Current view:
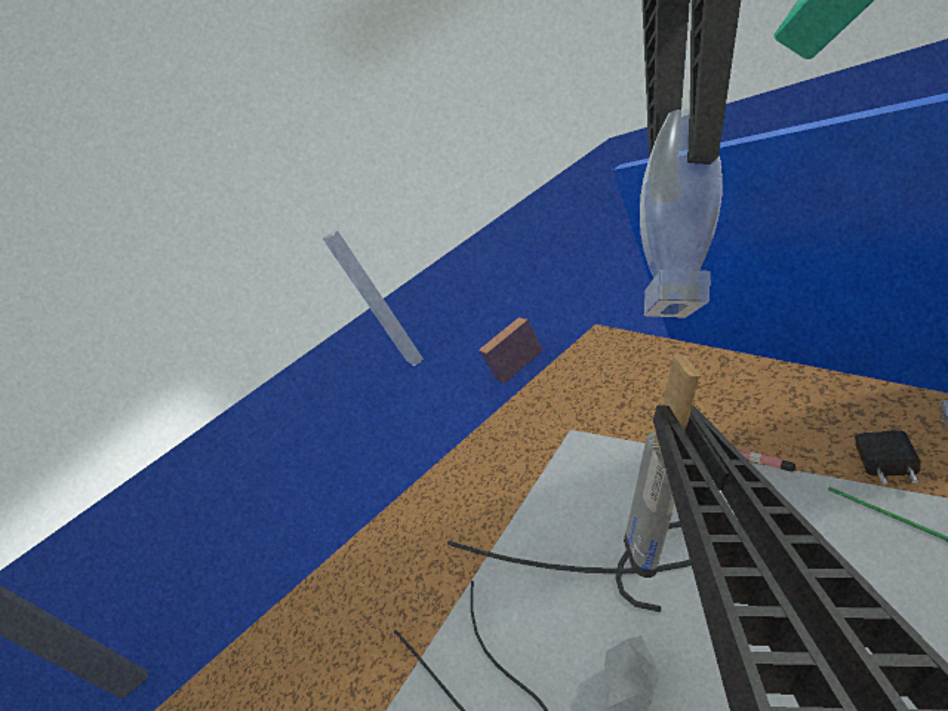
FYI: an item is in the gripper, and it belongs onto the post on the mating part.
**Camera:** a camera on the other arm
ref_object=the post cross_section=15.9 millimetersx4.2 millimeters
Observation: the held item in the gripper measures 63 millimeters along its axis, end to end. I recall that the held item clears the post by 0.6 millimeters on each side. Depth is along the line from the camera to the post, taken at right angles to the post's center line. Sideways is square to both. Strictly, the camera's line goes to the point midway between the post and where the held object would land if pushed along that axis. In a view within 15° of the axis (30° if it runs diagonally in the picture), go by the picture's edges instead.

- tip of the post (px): [686, 364]
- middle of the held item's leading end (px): [673, 309]
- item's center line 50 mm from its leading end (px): [680, 156]
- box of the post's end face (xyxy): [673, 354, 700, 376]
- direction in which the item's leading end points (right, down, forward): [-0.08, 0.99, -0.08]
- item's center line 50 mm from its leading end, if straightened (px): [712, 129]
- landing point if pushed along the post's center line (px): [661, 364]
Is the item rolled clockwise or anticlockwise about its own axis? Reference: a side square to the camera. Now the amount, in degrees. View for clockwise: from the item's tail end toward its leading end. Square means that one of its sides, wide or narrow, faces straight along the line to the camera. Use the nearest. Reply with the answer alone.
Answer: anticlockwise, 12.3°
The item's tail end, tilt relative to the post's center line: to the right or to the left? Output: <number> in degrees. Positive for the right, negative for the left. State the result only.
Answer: -9.4
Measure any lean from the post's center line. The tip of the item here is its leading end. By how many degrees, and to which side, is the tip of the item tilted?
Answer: 9.4° to the right
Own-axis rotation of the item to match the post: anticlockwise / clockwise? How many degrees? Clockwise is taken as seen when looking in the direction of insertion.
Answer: anticlockwise, 9.7°
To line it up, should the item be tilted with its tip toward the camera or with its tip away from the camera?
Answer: Tilt it 30.8° with its tip away from the camera.
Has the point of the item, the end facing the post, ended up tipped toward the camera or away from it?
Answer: Toward the camera
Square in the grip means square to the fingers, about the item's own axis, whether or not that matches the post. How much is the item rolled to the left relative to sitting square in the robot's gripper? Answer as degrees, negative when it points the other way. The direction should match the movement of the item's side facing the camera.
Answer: +11.5
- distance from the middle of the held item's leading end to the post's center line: 8.1 mm
